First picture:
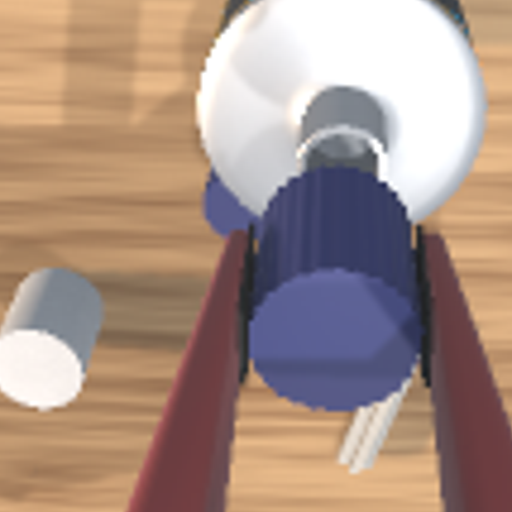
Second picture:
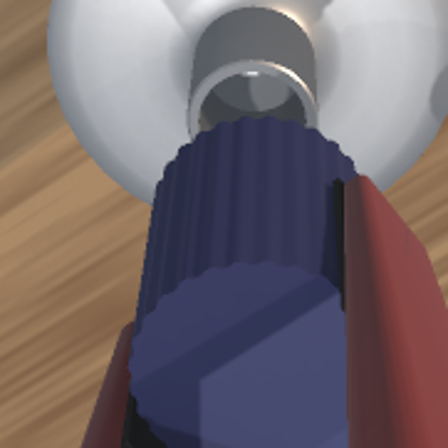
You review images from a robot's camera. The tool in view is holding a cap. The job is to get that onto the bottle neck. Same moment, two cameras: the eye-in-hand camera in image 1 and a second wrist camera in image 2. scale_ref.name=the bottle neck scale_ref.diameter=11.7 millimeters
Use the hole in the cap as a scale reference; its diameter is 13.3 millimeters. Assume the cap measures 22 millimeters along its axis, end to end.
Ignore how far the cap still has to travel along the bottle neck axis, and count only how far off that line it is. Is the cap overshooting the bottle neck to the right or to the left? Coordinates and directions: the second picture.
right
